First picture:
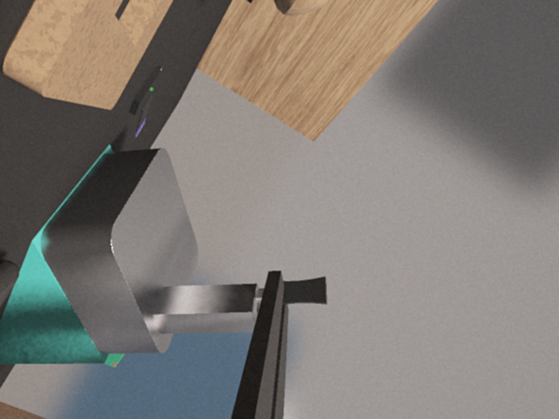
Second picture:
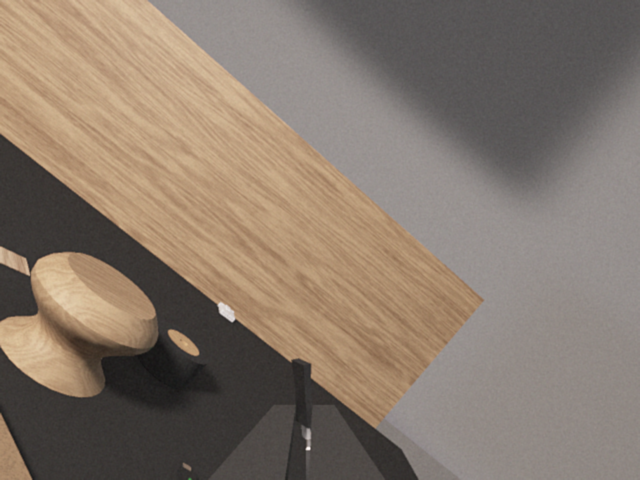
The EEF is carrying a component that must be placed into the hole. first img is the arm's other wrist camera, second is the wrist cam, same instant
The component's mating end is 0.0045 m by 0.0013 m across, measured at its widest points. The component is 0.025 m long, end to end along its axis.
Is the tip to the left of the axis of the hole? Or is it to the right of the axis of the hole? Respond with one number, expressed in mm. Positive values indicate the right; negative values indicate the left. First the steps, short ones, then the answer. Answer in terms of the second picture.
Tip at [306, 437], hole at [322, 439]
Gap along the axis ≈ 0.2 mm
Pushed straight in, it lands at [306, 438]
Its miss has a component of 16.6 px to the left
Scale that way ≈ 3.08 px/mm
Offset = 16.6 / 3.08 = 5.4 mm
So: -5.4
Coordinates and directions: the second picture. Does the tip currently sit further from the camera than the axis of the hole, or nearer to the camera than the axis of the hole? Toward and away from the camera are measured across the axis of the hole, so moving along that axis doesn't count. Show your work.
The second picture: tip at [306, 437], hole at [322, 439]
The first picture: tip at [256, 294], hole at [257, 307]
Let g be the gap along the axis, d the offset away from the second picture's camera, and s the offset to the right in the second picture
s ≈ -5.4 mm
In the second picture it looks 0.6 mm out along the axis: 0.93 g + 0.35 d + 0.01 s = 0.6
In the first picture it looks -4.6 mm across the axis (down is positive): -0.75 d + 0.66 s = -4.6
Solving: g = 0.2 mm, d = 1.4 mm
So: Further
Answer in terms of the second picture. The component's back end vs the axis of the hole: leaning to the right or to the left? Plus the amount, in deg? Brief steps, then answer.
Tip at [306, 437]
20 mm back along its center line: [302, 376]
If it were straight, that would be at [306, 376]
The difference has a component of 4.0 px to the left
At about 3.07 px/mm, that's 4.0 / 3.07 = 1.3 mm
Its back end leans asin(1.3 / 20) = 4° that way, so its tip points to the right
So: 4° left
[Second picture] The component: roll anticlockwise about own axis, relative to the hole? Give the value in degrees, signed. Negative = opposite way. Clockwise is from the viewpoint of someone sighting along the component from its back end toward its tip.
29
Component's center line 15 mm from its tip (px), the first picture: [297, 291]
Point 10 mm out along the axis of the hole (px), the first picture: [285, 306]
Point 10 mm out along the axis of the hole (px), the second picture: [322, 408]
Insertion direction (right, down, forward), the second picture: [0.00, 1.00, 0.00]
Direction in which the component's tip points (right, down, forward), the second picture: [0.07, 1.00, 0.03]
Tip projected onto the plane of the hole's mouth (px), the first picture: [255, 294]
